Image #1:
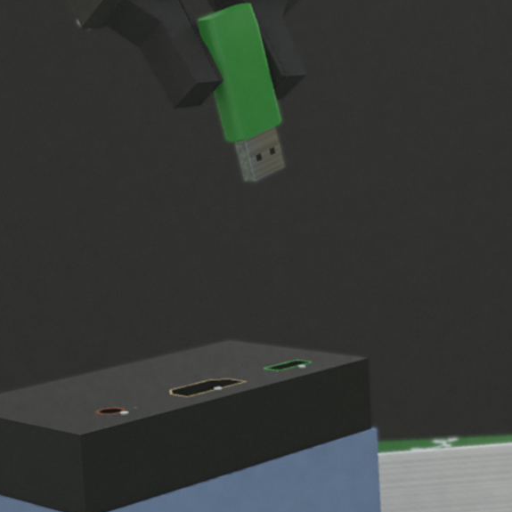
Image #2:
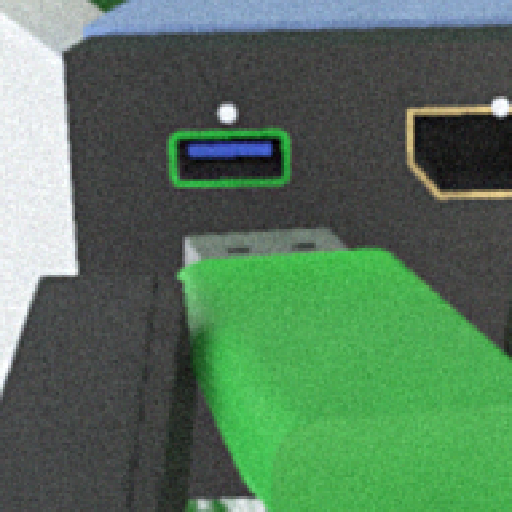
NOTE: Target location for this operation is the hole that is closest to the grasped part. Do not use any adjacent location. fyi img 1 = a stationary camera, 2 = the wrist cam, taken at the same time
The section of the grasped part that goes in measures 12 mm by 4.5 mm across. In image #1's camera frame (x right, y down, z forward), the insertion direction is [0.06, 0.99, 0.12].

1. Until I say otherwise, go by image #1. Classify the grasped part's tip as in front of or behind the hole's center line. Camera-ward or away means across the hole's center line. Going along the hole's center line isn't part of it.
In front
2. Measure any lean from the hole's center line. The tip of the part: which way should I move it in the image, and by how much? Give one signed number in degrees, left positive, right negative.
10°
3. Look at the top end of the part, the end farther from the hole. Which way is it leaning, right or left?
Left
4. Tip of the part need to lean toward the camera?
Yes
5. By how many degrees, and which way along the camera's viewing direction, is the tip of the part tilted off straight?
10° away from the camera
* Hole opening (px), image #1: x=287, y=365
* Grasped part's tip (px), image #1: x=264, y=174
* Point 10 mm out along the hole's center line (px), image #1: x=285, y=330
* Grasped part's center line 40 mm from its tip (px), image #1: x=229, y=31
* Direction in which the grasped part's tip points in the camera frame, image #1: [0.24, 0.93, 0.28]
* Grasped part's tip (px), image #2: x=257, y=257
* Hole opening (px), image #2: x=229, y=158
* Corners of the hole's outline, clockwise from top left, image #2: x=174, y=137, x=282, y=135, x=284, y=179, x=176, y=181
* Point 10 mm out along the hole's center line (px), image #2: x=222, y=175
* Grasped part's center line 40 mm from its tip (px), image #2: x=393, y=433
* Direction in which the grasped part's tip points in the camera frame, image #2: [-0.25, -0.22, 0.94]
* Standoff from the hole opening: 54 mm
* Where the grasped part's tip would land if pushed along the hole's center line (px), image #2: x=284, y=142
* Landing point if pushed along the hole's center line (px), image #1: x=276, y=370
